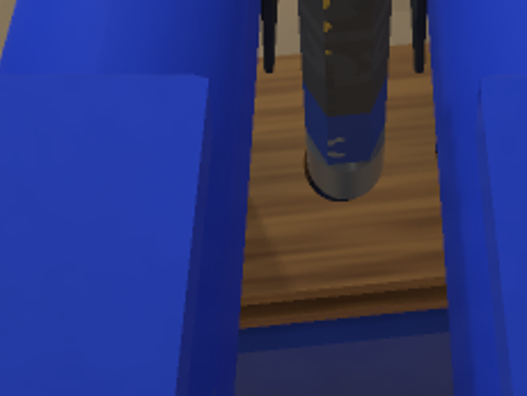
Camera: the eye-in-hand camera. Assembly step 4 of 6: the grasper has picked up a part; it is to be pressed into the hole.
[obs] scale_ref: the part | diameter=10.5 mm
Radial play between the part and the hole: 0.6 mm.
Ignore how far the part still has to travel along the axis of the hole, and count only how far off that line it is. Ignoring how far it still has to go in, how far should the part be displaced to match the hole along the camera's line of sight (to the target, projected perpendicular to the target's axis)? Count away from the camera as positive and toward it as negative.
+9.2 mm

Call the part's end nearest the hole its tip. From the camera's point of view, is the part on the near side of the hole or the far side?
The near side.

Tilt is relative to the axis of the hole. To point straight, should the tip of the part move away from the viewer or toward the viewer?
away

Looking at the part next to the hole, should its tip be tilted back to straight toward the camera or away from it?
Its tip should be tilted back away from the camera.

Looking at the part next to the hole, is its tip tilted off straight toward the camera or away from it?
Its tip is tilted off toward the camera.

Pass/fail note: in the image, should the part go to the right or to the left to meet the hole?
To the left

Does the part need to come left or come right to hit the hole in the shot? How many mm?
Left, 0.9 mm
